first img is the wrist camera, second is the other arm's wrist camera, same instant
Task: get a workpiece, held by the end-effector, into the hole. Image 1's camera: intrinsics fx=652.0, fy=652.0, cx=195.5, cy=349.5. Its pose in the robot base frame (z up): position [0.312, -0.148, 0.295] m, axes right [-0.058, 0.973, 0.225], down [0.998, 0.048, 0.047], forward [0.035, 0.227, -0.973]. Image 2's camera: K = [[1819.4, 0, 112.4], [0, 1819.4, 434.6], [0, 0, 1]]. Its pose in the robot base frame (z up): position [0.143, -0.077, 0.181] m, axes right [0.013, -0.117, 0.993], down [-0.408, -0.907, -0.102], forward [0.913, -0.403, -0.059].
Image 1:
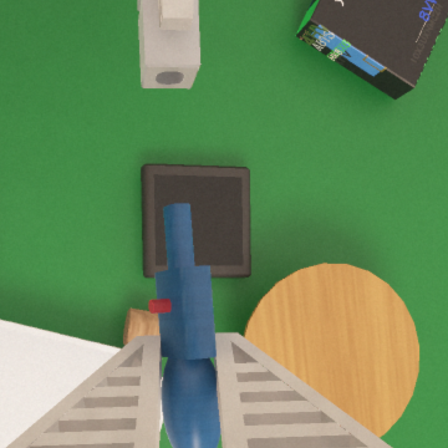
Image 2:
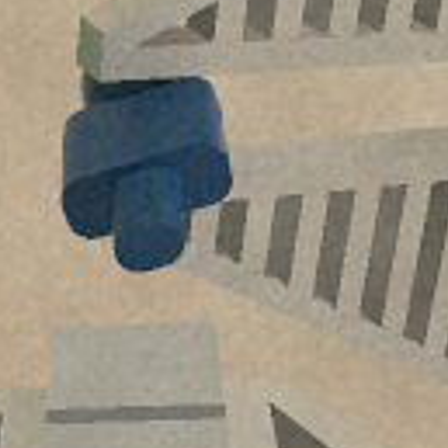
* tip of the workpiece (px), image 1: (176, 205)
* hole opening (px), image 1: (169, 78)
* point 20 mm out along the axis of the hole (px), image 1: (174, 188)
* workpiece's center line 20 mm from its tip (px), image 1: (184, 314)
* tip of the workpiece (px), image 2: (149, 248)
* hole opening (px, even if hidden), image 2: (134, 381)
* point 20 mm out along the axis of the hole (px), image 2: (131, 267)
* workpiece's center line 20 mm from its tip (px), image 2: (144, 154)
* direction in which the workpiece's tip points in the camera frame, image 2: [0.01, 0.53, -0.85]
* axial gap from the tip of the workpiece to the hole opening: 23.4 mm
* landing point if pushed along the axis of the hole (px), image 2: (157, 379)
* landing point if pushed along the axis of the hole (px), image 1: (171, 75)
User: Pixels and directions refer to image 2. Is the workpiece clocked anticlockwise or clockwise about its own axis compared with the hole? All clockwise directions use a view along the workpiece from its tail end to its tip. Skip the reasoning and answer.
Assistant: clockwise
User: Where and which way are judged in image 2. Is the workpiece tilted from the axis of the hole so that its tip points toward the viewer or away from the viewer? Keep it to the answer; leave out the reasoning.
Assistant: away
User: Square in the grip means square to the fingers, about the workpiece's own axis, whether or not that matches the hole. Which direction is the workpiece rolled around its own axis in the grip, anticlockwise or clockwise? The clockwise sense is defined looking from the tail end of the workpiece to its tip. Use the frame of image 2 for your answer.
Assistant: clockwise
